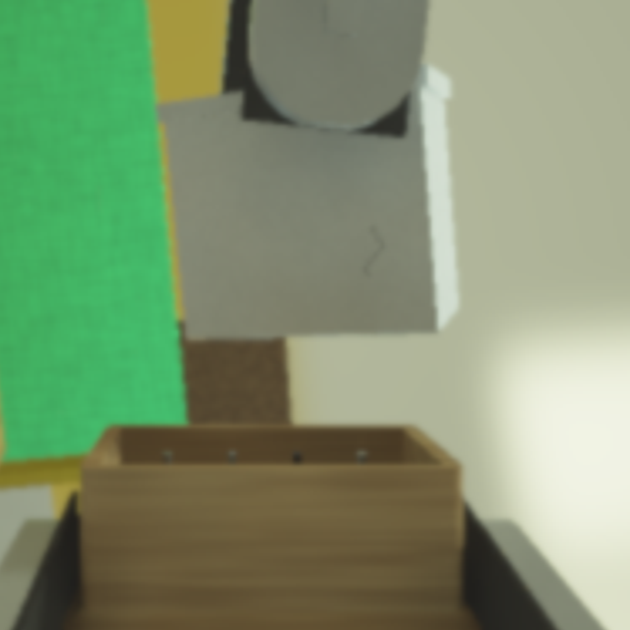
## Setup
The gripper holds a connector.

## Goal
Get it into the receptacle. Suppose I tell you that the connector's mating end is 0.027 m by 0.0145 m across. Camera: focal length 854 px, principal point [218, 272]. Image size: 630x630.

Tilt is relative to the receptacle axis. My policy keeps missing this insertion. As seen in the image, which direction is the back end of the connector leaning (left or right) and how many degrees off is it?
Left, 5 degrees

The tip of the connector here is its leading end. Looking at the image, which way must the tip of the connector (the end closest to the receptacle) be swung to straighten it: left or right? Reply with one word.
left

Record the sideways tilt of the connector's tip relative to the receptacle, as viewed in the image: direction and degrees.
Right, 5°

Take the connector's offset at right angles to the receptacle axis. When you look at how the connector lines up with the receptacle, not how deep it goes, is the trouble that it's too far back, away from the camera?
Yes

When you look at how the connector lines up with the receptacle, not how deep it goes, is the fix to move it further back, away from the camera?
No

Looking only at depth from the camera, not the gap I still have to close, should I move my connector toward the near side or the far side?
Toward the near side.

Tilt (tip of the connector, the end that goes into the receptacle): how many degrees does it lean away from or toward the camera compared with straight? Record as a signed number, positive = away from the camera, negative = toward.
5°

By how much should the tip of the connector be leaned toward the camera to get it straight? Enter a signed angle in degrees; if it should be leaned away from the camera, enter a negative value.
5°

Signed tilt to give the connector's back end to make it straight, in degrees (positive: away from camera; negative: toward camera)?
+5°

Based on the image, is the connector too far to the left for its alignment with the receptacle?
No

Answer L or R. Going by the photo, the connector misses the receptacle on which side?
R

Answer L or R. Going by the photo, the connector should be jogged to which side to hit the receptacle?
L
